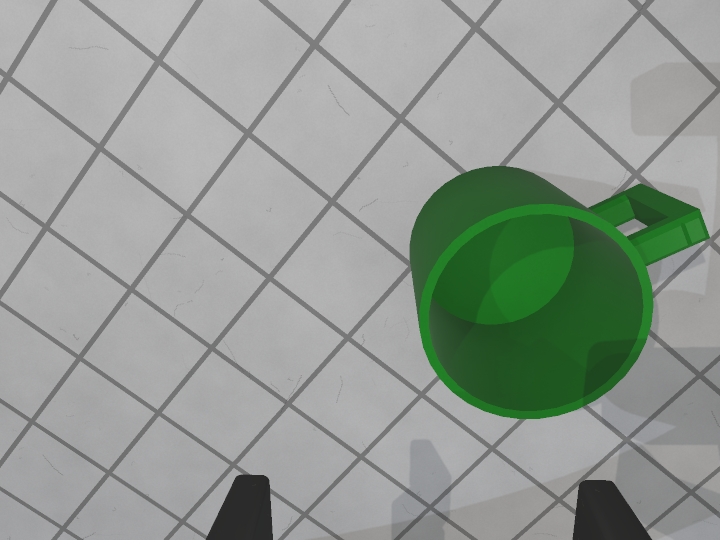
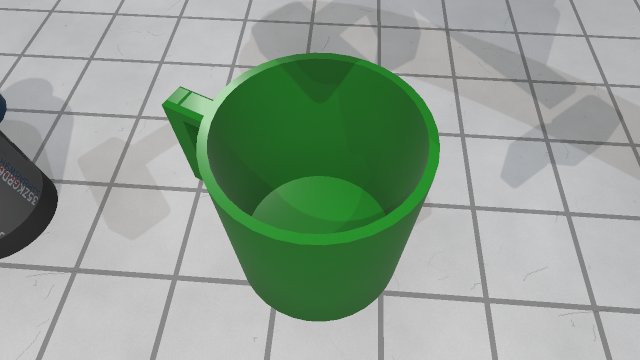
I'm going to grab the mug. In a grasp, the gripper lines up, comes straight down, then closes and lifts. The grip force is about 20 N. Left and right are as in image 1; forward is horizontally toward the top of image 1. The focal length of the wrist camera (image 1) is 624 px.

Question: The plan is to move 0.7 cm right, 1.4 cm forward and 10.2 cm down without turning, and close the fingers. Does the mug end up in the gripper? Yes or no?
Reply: Yes

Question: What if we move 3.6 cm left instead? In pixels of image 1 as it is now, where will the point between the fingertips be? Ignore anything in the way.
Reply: (277, 512)

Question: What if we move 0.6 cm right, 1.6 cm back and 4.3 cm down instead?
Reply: (431, 467)

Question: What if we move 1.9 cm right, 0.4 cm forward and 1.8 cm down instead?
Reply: (487, 462)

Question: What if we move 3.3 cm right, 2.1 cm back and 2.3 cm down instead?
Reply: (528, 525)

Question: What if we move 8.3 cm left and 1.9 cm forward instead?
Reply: (82, 442)
